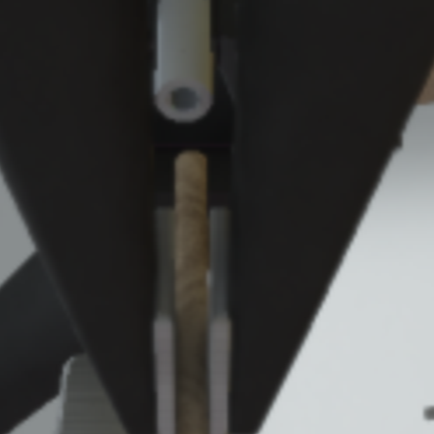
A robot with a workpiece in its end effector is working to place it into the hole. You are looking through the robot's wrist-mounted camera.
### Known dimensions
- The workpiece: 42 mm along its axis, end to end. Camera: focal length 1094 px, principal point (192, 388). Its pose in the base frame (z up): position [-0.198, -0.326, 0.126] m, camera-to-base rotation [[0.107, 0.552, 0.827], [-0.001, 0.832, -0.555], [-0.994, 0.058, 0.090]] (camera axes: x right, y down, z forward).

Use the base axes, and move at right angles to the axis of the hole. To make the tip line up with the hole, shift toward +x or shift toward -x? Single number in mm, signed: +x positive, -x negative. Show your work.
Move to the right ≈ -1.2 mm, along [0.11, 0.00, -0.99]
Move away from the viewer ≈ 0.0 mm, along [0.99, 0.00, 0.11]
x: -1.2 × 0.11 + 0.0 × 0.99 = -0.1 mm
Answer: -0.1

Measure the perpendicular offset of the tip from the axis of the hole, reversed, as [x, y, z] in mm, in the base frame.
[-0.2, 0.0, 1.2]

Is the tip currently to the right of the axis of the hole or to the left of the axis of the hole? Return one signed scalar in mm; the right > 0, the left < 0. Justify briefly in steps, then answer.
Tip at (191, 160), hole at (183, 100)
Gap along the axis ≈ 12.0 mm
Pushed straight in, it lands at (191, 100)
Its miss has a component of 8.2 px to the right
Scale that way ≈ 7.05 px/mm
Offset = 8.2 / 7.05 = 1.2 mm
Answer: 1.2

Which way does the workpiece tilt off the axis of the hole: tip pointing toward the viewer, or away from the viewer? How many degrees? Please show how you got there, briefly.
Tip at (191, 160)
30 mm back along its center line: (192, 357)
If it were straight, that would be at (192, 339)
The difference has a component of 20.4 px away from the viewer
At about 4.79 px/mm, that's 20.4 / 4.79 = 4.3 mm
Its rear end leans asin(4.3 / 30) = 8° that way, so its tip points toward the viewer
Answer: 8° toward

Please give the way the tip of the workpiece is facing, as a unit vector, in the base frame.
[-0.14, -0.99, -0.01]

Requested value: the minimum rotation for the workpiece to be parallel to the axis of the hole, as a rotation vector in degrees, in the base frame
[-1, 0, 8]
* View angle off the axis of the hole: 42°
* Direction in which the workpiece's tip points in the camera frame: [0.00, -0.90, 0.43]
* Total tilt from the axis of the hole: 8°
